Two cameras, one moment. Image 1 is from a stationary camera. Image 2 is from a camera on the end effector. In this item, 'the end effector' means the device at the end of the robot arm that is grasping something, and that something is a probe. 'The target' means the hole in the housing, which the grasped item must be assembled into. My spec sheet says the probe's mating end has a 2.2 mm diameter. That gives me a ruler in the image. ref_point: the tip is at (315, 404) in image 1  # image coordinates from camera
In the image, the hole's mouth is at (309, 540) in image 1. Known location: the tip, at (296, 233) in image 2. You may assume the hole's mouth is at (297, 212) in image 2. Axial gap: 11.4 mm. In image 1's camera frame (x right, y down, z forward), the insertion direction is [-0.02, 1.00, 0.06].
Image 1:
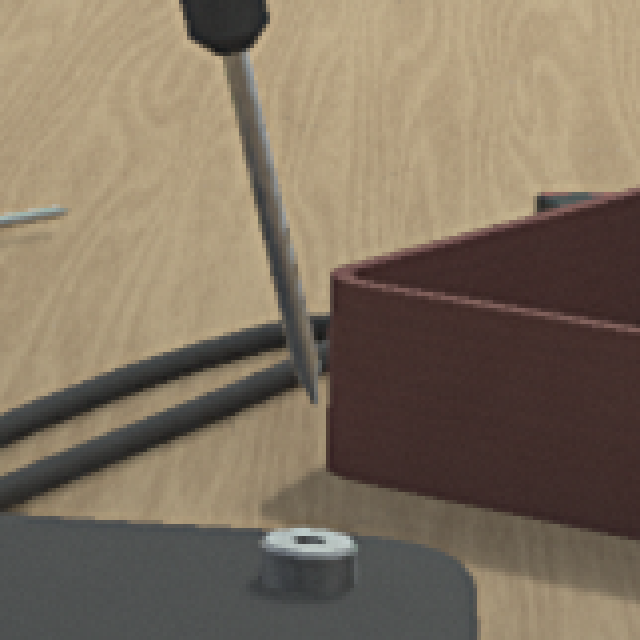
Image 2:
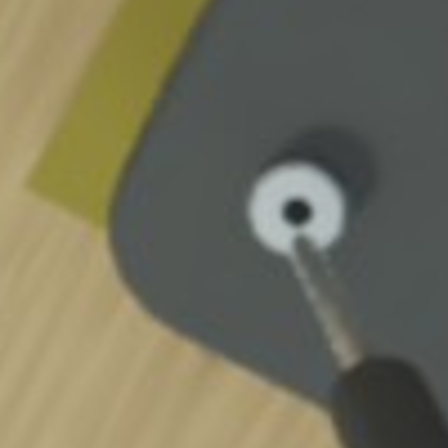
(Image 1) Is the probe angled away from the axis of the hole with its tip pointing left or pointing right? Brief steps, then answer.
Tip at (315, 404)
30 mm back along its center line: (231, 36)
If it were straight, that would be at (324, 21)
The difference has a component of 92.5 px left
At about 13.01 px/mm, that's 92.5 / 13.01 = 7.1 mm
Its back end leans asin(7.1 / 30) = 14° that way, so its tip points right
Final answer: Right

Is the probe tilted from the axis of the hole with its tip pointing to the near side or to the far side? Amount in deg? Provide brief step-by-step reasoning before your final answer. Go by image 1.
If it were straight, the probe would be seen about 77° from end-on
It's seen about 71° from end-on
Its back end leans 77 - 71 = 6° to the near side, so its tip points to the far side
Final answer: Far side, 6°

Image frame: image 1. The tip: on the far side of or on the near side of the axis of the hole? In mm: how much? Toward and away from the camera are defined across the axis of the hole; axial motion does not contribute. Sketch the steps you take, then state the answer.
Image 1: tip at (315, 404), hole at (309, 540)
Image 2: tip at (296, 233), hole at (297, 212)
Let g be the gap along the axis, d the offset away from image 1's camera, and s the offset to the right in image 1
s ≈ 0.2 mm
In image 1 it looks 10.3 mm out along the axis: 0.97 g + 0.26 d = 10.3
In image 2 it looks 1.5 mm out along the axis: 0.34 g + 0.92 d - 0.2 s = 1.5
Solving: g = 11.3 mm, d = -2.5 mm
Final answer: Near side, 2.5 mm
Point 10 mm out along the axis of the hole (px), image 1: (312, 414)
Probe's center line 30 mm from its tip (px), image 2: (377, 399)
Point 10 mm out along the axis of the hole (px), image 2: (284, 256)
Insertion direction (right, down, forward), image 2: [0.00, -0.41, 0.91]
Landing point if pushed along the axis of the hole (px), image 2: (310, 183)
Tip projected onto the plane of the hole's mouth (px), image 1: (311, 549)
